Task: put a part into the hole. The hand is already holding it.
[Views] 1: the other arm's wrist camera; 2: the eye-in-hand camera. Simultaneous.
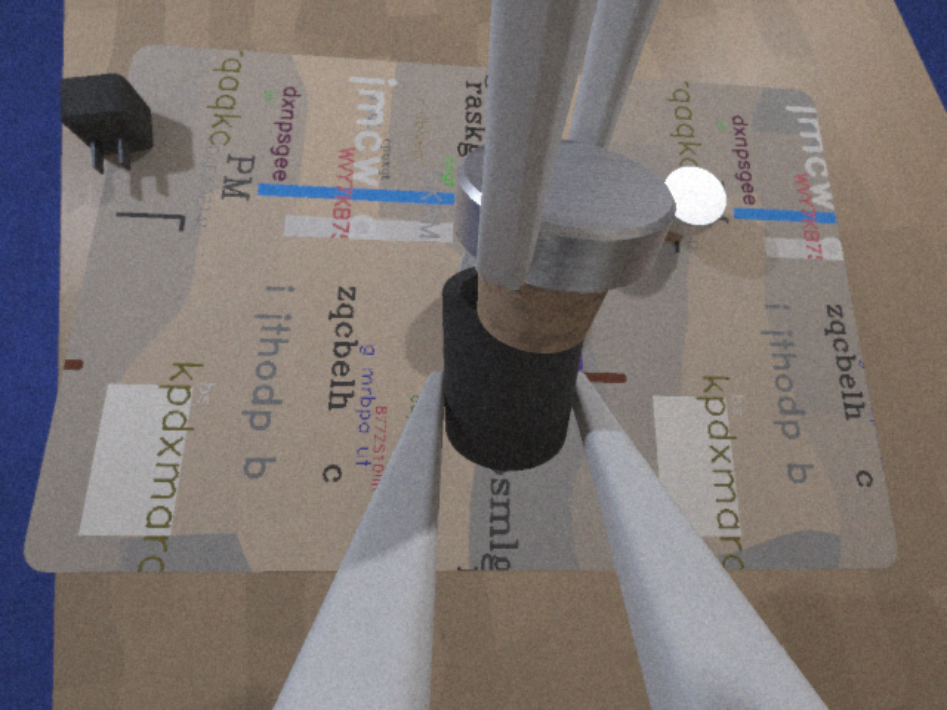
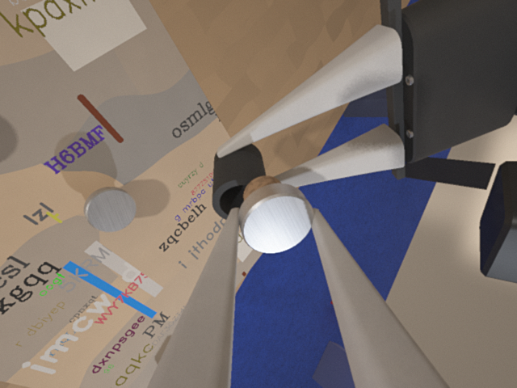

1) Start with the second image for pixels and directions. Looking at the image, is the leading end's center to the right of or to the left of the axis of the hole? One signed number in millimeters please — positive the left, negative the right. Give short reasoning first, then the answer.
Leading end at (263, 193), hole at (241, 202)
Gap along the axis ≈ 2.3 mm
Pushed straight in, it lands at (263, 191)
Its miss has a component of 22.7 px to the right
Scale that way ≈ 1.76 px/mm
Offset = 22.7 / 1.76 = 12.9 mm
Final answer: -12.9
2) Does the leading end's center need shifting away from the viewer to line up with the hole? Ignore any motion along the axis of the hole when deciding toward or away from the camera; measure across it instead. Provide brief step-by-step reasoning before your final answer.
The second image: leading end at (263, 193), hole at (241, 202)
The first image: leading end at (533, 313), hole at (515, 291)
Let g be the gap along the axis, d the offset away from the second image's camera, and s the offset to the right in the second image
s ≈ 12.9 mm
In the second image it looks -3.7 mm out along the axis: 0.69 g + 0.73 d - 0.05 s = -3.7
In the first image it looks 3.8 mm across the axis (right is positive): -0.98 d - 0.19 s = 3.8
Solving: g = 2.3 mm, d = -6.4 mm
Final answer: Yes
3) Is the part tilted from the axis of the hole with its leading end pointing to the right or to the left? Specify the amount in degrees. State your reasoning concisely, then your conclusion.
Leading end at (263, 193)
20 mm back along its center line: (274, 215)
If it were straight, that would be at (268, 220)
The difference has a component of 5.8 px to the right
At about 2.04 px/mm, that's 5.8 / 2.04 = 2.8 mm
Its tail end leans asin(2.8 / 20) = 8° that way, so its leading end points to the left
Final answer: Left, 8 deg
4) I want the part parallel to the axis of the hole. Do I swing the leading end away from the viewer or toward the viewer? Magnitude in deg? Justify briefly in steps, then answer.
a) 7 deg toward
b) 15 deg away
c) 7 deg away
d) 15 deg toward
Leading end at (263, 193)
20 mm back along its center line: (274, 215)
If it were straight, that would be at (268, 220)
The difference has a component of 3.6 px toward the viewer
At about 1.38 px/mm, that's 3.6 / 1.38 = 2.6 mm
Its tail end leans asin(2.6 / 20) = 7° that way, so its leading end points away from the viewer
Final answer: a
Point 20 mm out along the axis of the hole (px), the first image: (522, 204)
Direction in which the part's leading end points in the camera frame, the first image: [-0.10, 0.71, 0.70]
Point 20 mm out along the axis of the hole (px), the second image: (244, 228)
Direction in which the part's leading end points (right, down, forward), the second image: [-0.23, -0.53, 0.81]
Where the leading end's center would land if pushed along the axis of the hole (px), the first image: (532, 323)
